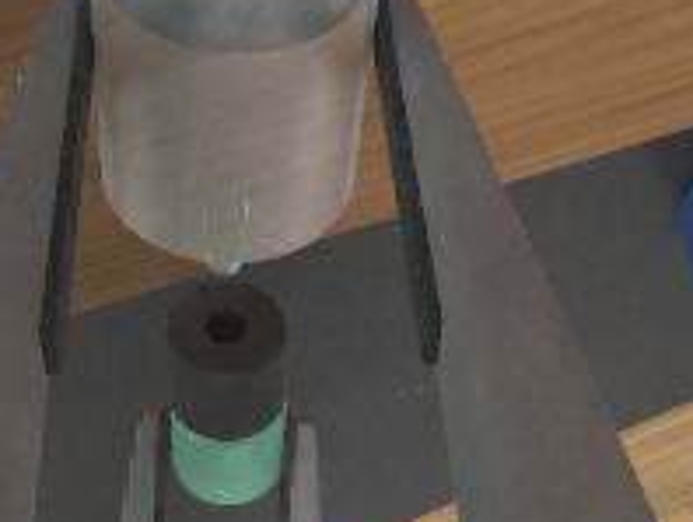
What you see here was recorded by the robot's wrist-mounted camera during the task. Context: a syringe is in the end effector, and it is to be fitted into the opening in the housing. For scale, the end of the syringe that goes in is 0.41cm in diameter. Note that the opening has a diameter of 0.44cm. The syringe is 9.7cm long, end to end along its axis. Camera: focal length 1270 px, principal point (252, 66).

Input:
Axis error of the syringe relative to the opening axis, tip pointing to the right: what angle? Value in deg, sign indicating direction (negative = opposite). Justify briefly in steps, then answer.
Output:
Tip at (224, 261)
20 mm back along its center line: (230, 105)
If it were straight, that would be at (220, 98)
The difference has a component of 9.4 px to the right
At about 12.02 px/mm, that's 9.4 / 12.02 = 0.8 mm
Its back end leans asin(0.8 / 20) = 2° that way, so its tip points to the left
=> -2
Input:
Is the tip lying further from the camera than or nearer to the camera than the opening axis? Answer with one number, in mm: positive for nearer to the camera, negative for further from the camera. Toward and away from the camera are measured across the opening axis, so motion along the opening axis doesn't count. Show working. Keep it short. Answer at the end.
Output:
Tip at (224, 261), opening at (225, 326)
Gap along the axis ≈ 14.6 mm
Pushed straight in, it lands at (226, 360)
Its miss has a component of 34.0 px nearer to the camera
Scale that way ≈ 7.85 px/mm
Offset = 34.0 / 7.85 = 4.3 mm
=> 4.3
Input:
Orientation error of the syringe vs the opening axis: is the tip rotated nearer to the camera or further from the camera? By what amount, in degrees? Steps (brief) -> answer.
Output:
If it were straight, the syringe would be seen about 42° from end-on
It's seen about 40° from end-on
Its back end leans 42 - 40 = 2° nearer to the camera, so its tip points further from the camera
=> 2° further
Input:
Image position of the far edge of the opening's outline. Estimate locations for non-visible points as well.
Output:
(225, 310)
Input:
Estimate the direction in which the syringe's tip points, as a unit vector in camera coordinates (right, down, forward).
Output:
[-0.04, 0.75, 0.66]
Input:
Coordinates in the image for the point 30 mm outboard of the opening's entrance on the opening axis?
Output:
(221, 106)
